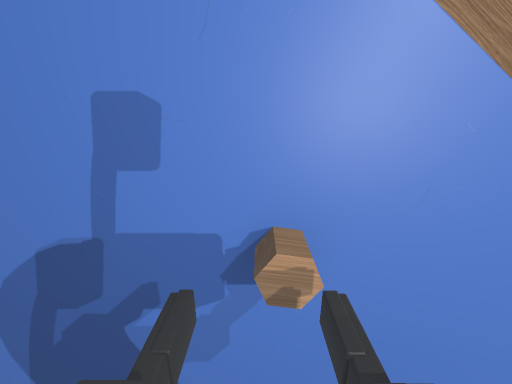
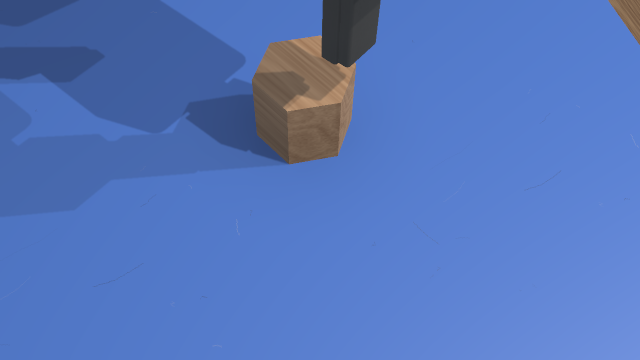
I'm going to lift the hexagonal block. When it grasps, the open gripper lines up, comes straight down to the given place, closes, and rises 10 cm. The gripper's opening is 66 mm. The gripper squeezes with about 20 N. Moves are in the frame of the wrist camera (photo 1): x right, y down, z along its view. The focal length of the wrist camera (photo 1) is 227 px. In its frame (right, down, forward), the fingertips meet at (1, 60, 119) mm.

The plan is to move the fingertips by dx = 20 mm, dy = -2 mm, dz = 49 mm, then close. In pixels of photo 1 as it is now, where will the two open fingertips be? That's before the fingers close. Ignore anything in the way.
(239, 270) and (328, 271)

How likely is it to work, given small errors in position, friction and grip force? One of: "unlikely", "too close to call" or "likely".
likely

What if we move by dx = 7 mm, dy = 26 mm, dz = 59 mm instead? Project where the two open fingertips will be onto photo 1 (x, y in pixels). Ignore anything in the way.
(224, 301) and (308, 302)

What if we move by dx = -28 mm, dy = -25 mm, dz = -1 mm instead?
(142, 258) and (268, 259)

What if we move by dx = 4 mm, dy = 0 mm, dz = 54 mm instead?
(219, 270) and (305, 270)

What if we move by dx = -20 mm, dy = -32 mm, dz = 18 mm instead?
(171, 238) and (279, 239)

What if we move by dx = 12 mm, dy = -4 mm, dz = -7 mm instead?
(215, 304) and (349, 305)

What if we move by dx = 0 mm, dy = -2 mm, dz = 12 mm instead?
(201, 292) and (314, 293)

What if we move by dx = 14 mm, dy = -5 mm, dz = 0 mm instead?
(222, 296) and (348, 297)

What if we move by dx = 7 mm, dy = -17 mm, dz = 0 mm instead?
(208, 273) and (333, 274)
